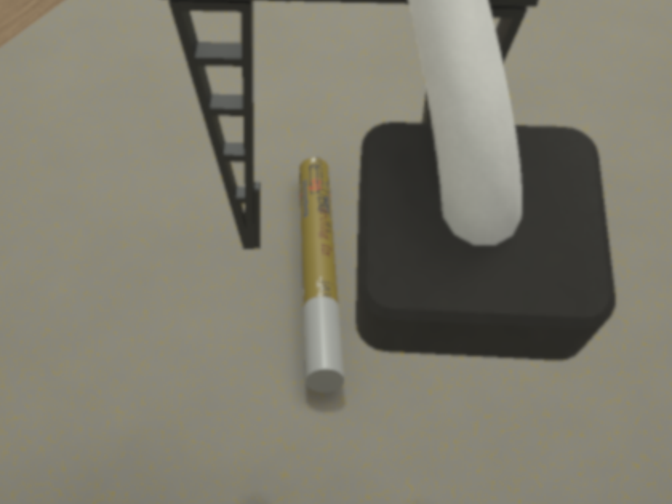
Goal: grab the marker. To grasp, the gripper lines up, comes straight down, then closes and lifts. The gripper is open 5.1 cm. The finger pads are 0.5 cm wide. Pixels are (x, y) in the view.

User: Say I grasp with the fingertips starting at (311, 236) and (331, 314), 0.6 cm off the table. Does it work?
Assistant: No
